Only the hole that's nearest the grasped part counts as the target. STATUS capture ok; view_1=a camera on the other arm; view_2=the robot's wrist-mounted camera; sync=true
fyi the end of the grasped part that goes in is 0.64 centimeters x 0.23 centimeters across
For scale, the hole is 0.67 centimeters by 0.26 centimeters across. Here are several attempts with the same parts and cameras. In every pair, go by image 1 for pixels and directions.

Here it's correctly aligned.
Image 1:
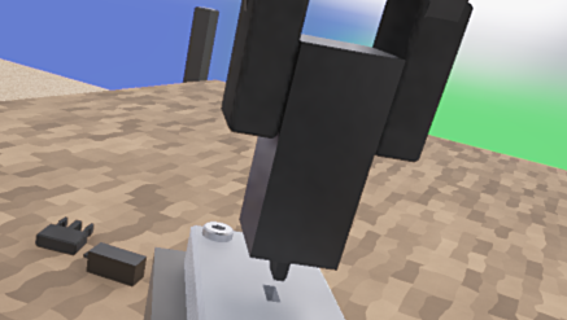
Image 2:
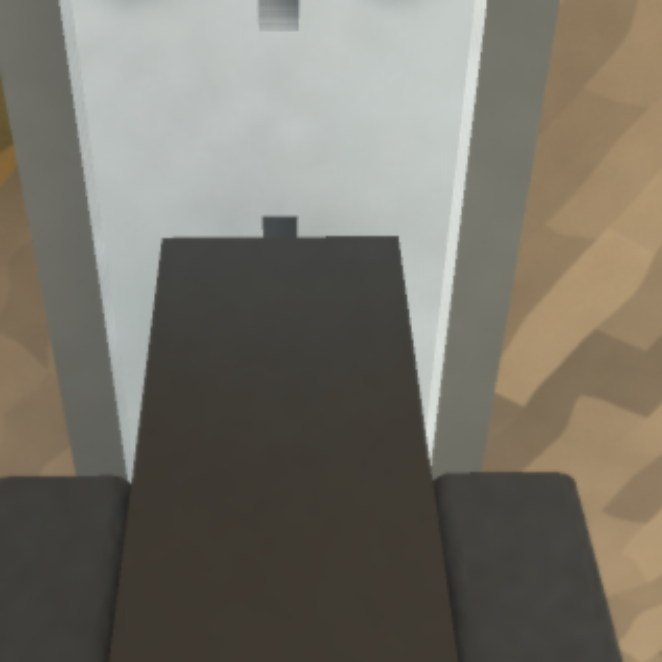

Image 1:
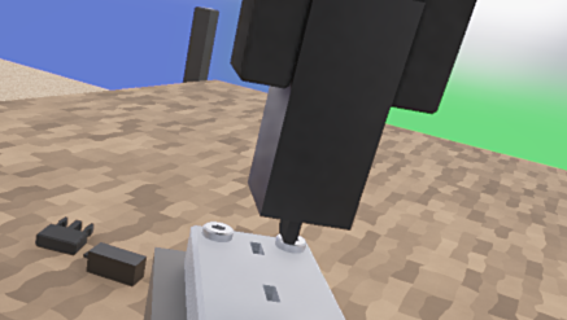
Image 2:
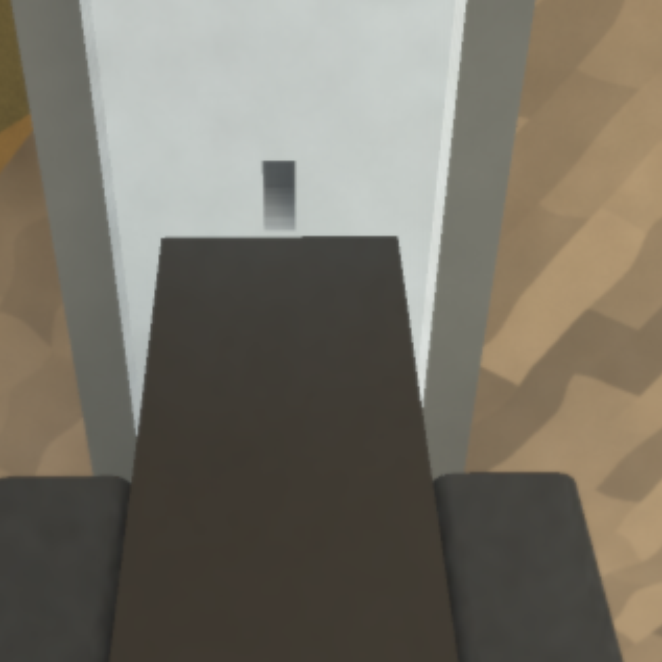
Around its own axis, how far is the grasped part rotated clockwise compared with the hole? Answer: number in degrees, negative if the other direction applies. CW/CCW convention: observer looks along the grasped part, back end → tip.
0

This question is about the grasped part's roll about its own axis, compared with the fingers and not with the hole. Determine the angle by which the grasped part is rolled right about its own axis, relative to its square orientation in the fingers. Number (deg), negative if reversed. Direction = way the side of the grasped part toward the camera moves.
0

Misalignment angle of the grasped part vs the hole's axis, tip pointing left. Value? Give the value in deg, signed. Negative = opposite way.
0

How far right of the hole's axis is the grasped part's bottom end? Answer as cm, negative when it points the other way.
0.0

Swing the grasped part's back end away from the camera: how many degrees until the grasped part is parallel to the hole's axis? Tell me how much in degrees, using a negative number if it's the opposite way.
0
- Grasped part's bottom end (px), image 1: (286, 238)

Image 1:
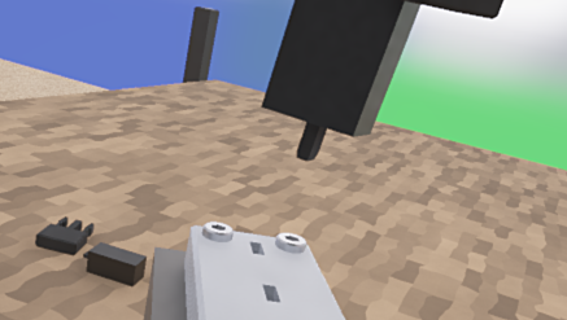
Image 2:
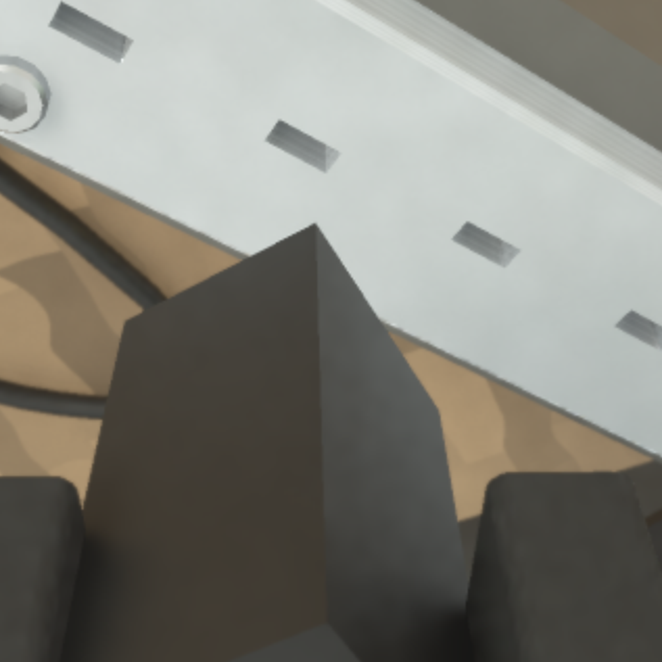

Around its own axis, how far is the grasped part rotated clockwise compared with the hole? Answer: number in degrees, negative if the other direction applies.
27

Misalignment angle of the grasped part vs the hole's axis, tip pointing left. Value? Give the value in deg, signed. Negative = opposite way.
5

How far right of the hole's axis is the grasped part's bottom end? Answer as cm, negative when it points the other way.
0.0

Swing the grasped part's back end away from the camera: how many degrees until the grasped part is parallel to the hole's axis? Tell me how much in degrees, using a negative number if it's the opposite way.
-5
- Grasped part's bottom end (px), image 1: (305, 158)

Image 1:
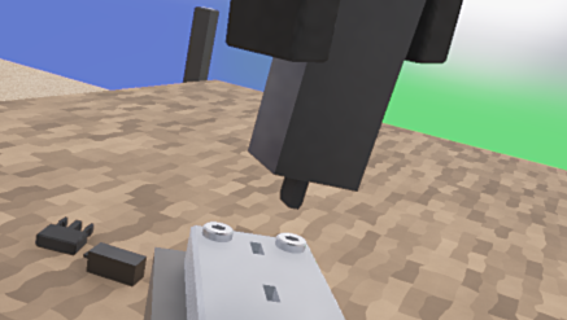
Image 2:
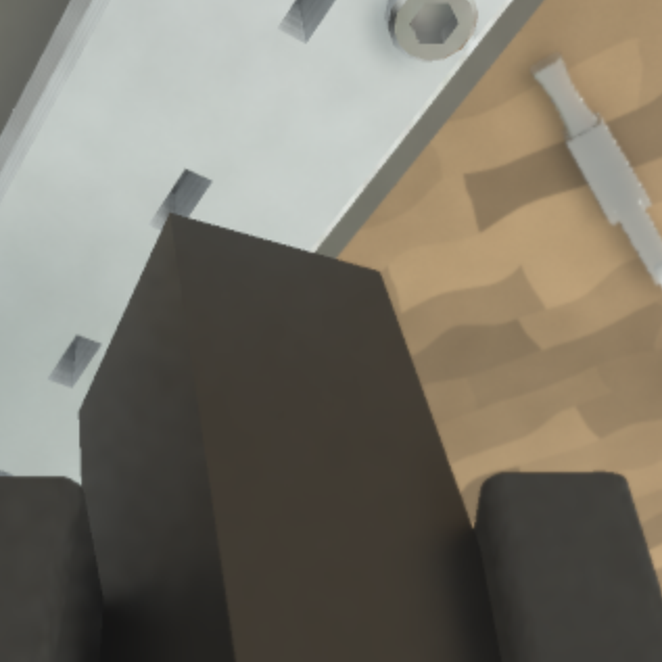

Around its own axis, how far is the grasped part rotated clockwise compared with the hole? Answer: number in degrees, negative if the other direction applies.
-7

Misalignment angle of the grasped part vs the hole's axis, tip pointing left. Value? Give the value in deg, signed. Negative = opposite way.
2

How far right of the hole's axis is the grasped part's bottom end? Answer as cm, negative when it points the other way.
-0.1

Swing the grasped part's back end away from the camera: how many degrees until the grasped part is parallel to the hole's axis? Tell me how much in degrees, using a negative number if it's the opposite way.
-5
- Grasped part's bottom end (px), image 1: (288, 204)
